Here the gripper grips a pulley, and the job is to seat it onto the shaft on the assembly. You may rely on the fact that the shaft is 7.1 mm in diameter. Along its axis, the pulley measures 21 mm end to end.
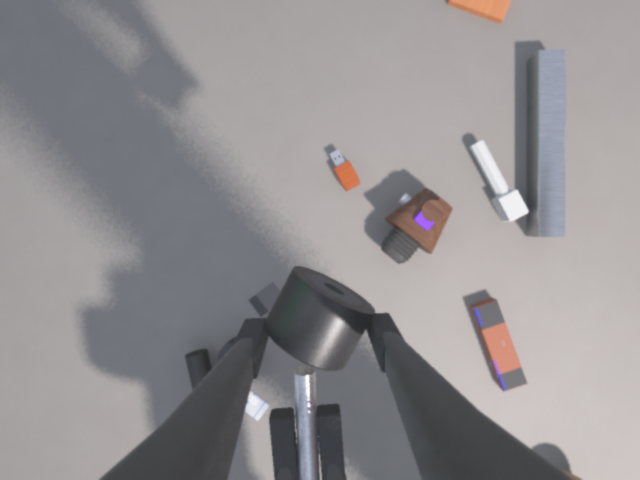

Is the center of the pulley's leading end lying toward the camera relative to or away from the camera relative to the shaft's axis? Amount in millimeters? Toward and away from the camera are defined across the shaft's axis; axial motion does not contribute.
away, 1.7 mm
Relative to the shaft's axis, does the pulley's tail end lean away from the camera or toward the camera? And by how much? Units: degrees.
toward, 3°
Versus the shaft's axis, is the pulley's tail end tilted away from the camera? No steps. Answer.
no
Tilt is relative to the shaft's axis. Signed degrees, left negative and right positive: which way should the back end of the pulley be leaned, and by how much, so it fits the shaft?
-30°
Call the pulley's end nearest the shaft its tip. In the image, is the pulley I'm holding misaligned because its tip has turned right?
No
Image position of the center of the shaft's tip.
(304, 370)
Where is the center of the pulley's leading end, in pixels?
(304, 343)
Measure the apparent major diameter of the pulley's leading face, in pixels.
92 px
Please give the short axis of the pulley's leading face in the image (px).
33 px
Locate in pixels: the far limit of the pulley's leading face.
(304, 327)
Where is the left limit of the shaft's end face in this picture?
(293, 371)
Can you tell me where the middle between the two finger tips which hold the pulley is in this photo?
(317, 325)
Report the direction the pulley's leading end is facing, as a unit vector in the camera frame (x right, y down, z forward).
[-0.46, 0.88, 0.11]
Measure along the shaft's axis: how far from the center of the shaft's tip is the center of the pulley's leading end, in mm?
8.4 mm
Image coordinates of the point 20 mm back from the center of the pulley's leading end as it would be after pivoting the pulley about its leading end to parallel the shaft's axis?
(301, 283)
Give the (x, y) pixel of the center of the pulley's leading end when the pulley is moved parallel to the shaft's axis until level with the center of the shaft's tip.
(305, 368)
